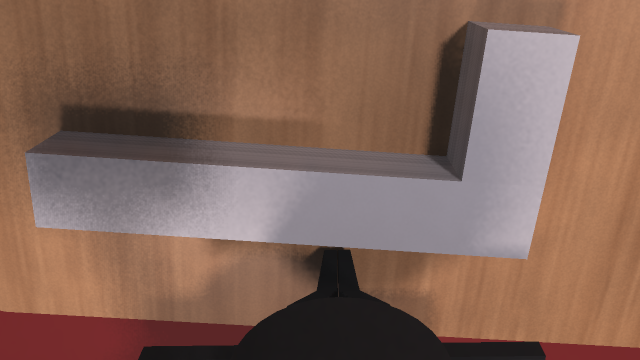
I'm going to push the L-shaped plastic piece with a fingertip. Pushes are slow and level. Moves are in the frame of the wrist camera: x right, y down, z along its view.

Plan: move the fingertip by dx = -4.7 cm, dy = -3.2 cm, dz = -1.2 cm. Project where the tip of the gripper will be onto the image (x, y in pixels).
(187, 171)

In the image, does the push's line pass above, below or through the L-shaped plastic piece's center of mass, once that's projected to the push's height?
Below it

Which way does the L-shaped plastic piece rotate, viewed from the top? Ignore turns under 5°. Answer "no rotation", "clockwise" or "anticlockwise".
clockwise

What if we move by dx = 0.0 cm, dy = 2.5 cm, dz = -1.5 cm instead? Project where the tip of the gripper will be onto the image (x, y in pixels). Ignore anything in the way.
(339, 359)
